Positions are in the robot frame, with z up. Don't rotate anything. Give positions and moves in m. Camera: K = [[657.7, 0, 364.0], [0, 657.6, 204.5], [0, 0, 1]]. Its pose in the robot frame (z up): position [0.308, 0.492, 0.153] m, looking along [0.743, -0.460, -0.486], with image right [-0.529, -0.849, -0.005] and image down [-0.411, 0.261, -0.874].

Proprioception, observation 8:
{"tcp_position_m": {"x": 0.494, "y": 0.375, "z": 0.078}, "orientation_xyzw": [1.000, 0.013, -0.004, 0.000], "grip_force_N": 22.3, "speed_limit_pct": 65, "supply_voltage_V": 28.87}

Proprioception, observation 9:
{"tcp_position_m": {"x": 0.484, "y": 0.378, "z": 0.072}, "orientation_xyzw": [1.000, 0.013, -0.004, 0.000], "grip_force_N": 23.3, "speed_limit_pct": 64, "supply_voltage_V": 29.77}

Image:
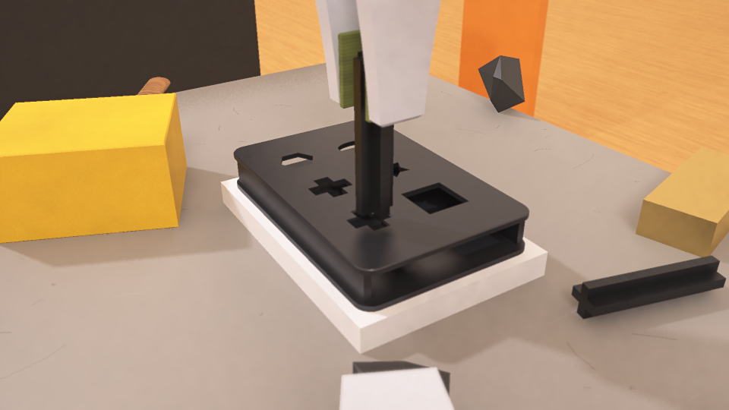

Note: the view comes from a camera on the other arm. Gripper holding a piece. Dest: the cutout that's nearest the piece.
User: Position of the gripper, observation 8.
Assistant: {"x": 0.494, "y": 0.375, "z": 0.078}
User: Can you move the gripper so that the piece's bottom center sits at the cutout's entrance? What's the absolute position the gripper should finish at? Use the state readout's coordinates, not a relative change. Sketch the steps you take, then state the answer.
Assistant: Now at {"x": 0.484, "y": 0.378, "z": 0.072}
Move by {"x": 0.003, "y": 0.000, "z": -0.006}
x: 0.484 + 0.003 = 0.487
y: 0.378 + 0.000 = 0.378
z: 0.072 - 0.006 = 0.066
Final answer: {"x": 0.487, "y": 0.378, "z": 0.066}
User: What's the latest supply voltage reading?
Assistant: 29.77 V
